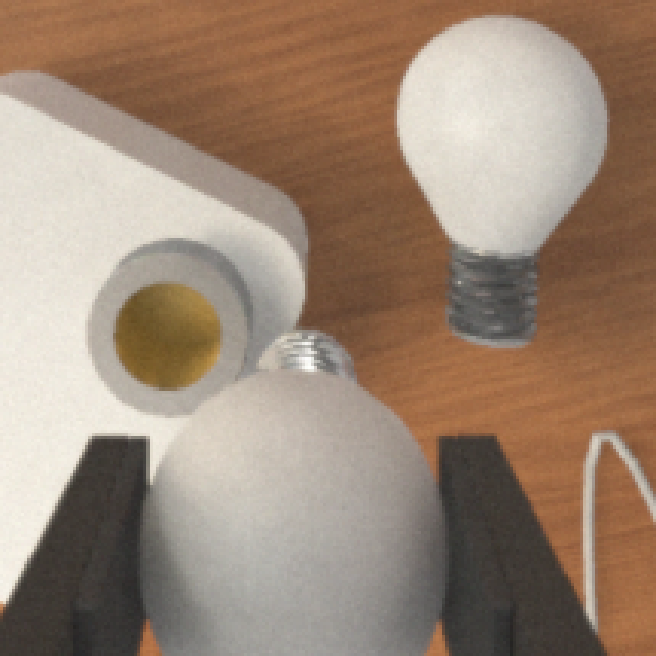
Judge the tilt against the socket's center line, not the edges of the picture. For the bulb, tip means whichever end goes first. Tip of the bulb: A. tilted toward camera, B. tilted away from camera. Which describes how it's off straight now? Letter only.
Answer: A
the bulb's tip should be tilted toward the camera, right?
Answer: no
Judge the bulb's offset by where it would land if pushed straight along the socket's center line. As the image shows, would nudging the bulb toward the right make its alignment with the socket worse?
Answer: Yes
